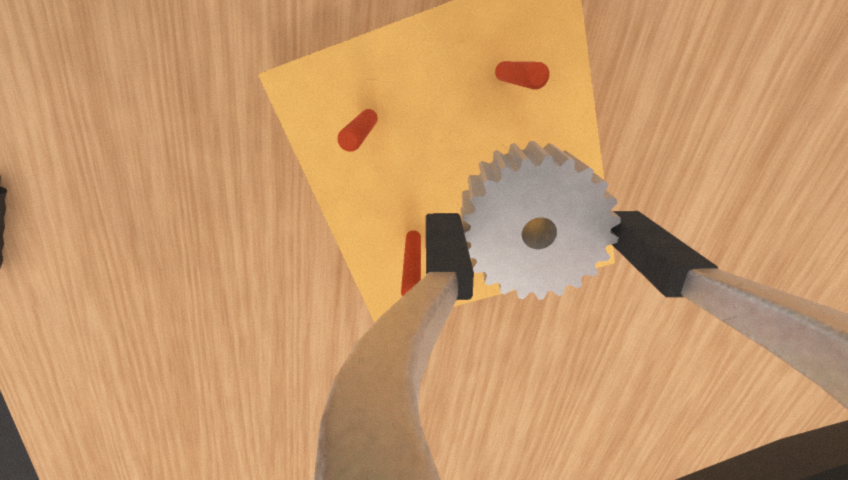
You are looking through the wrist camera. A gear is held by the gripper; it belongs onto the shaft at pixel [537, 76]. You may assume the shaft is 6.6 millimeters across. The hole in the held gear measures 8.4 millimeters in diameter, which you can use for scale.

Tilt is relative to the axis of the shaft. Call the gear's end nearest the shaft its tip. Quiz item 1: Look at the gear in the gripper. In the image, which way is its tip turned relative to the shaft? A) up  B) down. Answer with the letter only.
B
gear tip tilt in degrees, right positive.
4
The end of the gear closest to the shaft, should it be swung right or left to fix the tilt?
It should be swung left.
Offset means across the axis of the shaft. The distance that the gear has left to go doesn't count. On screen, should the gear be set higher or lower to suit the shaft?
higher
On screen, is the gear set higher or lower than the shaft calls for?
lower
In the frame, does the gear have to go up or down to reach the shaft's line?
It has to go up in the frame.
